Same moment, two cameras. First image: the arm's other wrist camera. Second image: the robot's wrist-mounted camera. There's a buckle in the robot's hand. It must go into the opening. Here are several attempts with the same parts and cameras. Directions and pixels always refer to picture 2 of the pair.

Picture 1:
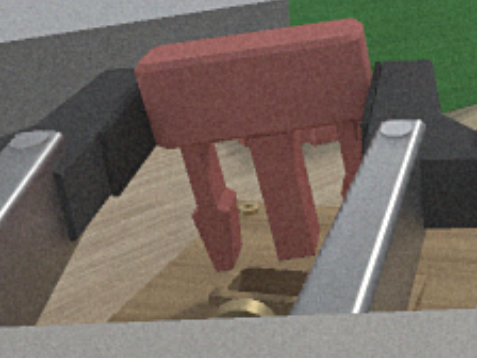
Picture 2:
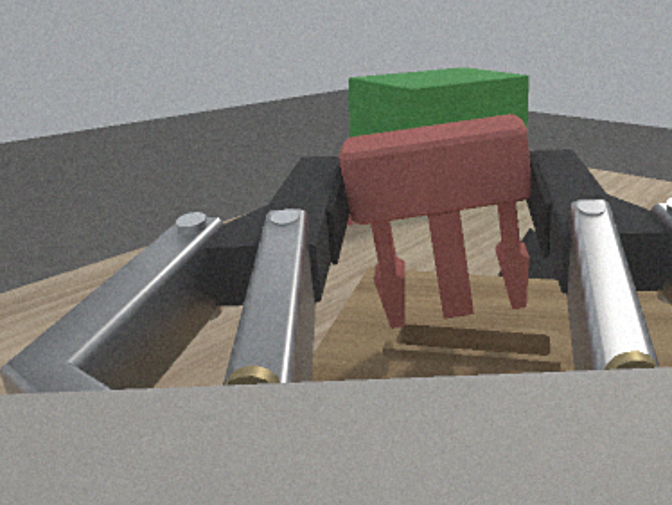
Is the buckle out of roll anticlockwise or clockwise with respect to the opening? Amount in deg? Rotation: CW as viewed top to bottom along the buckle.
anticlockwise, 12 deg
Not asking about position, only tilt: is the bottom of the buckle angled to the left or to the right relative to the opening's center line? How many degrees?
right, 7 deg
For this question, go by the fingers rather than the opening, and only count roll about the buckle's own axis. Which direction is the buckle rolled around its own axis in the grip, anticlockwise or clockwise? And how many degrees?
anticlockwise, 3 deg
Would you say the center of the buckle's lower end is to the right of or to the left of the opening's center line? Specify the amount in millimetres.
left, 3.6 mm
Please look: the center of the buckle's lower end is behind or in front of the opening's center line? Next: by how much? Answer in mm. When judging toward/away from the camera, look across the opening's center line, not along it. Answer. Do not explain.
behind, 0.5 mm
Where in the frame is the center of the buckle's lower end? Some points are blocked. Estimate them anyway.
(457, 307)
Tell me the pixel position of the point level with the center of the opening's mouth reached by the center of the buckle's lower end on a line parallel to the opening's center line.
(457, 337)

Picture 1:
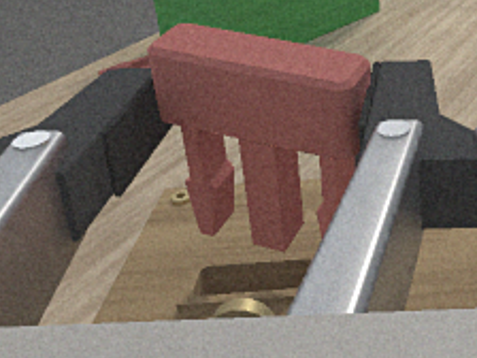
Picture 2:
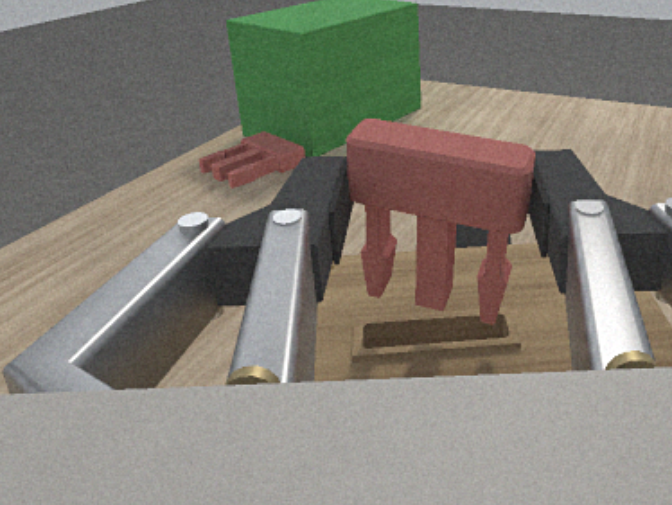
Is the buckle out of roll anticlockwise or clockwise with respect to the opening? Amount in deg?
clockwise, 20 deg
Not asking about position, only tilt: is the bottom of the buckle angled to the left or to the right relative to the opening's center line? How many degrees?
left, 3 deg
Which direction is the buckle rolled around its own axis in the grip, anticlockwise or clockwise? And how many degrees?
clockwise, 17 deg
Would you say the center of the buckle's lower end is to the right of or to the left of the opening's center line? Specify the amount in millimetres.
left, 0.1 mm
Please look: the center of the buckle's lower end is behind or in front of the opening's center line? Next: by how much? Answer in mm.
0.0 mm
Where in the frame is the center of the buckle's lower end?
(434, 297)
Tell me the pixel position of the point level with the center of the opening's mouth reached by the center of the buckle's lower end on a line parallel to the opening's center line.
(435, 330)

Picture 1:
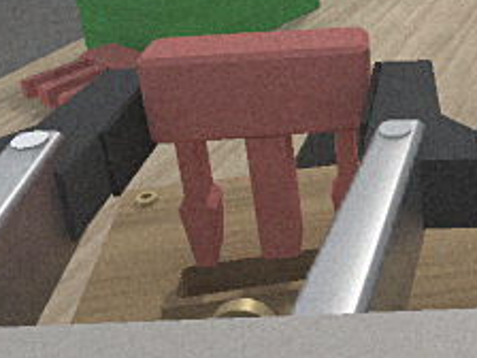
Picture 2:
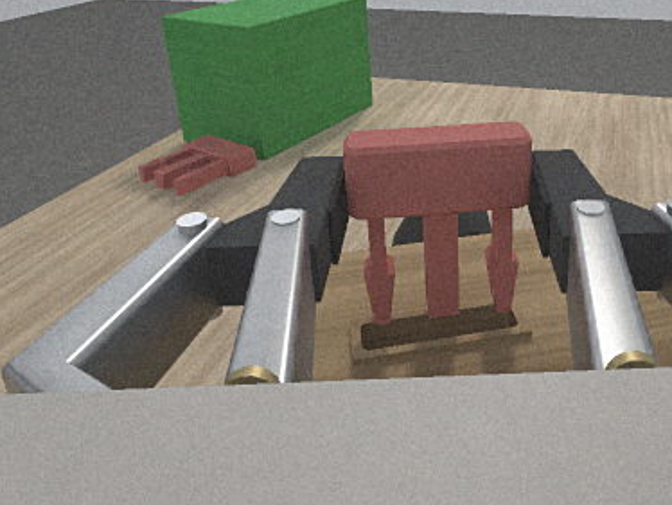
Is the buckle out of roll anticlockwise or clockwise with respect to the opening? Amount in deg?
clockwise, 5 deg
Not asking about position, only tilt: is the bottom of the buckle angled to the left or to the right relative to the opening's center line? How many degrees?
0 deg
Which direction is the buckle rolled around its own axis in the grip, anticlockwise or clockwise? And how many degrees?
anticlockwise, 5 deg
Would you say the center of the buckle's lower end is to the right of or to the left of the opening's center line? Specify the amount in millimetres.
right, 0.8 mm
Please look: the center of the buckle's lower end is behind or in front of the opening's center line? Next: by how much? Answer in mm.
behind, 3.7 mm
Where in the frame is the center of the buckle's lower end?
(442, 306)
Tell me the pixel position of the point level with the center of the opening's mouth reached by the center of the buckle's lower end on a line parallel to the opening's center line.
(442, 314)
